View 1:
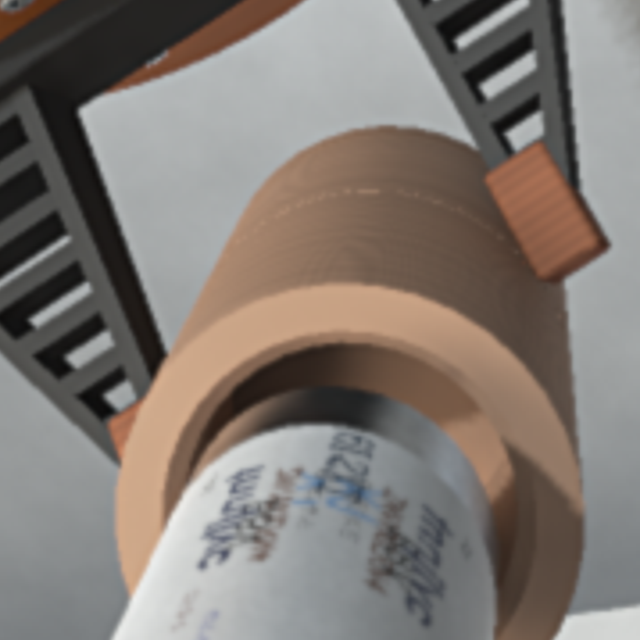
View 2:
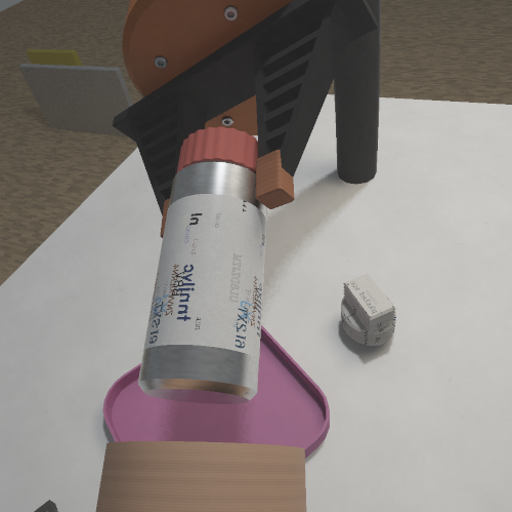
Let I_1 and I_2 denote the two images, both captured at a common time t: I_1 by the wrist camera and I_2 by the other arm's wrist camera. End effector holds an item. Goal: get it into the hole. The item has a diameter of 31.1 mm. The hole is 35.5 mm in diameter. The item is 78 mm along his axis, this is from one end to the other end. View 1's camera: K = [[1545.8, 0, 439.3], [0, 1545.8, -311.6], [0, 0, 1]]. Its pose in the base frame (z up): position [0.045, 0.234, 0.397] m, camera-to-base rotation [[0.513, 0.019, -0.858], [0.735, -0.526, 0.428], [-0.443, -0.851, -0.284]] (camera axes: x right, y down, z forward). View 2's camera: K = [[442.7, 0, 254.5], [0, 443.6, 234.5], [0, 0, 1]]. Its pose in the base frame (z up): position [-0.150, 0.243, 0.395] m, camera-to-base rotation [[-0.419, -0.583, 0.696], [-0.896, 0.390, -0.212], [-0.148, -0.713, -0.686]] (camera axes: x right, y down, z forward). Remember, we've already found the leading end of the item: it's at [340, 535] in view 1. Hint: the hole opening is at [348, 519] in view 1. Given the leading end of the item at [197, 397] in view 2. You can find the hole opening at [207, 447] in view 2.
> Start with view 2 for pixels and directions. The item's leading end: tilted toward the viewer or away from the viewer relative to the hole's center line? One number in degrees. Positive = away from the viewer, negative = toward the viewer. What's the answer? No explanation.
1

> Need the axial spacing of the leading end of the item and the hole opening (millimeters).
11.5 mm

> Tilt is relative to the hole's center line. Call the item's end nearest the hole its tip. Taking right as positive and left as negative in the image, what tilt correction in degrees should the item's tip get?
2°

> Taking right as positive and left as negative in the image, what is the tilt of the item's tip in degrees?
-2°

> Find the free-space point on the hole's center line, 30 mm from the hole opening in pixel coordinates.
[214, 331]

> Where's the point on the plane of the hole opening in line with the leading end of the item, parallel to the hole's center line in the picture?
[193, 446]

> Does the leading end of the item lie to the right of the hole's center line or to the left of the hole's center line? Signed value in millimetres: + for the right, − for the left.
-3.5

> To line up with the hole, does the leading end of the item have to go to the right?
yes

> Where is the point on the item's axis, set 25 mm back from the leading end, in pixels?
[207, 304]

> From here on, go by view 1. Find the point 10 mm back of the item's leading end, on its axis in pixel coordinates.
[324, 596]

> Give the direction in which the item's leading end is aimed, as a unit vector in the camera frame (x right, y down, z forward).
[0.09, -0.01, 1.00]

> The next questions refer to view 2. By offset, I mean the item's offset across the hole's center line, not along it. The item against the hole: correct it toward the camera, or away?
away

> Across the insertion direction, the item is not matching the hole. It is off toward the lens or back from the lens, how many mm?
Toward the lens, 3.1 mm.

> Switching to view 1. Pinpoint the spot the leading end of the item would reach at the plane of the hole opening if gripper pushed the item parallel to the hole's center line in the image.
[353, 475]

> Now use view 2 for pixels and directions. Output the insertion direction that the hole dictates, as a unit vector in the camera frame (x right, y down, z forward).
[-0.02, 0.88, -0.47]

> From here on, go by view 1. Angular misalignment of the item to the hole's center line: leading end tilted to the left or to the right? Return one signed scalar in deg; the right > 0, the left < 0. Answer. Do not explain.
2
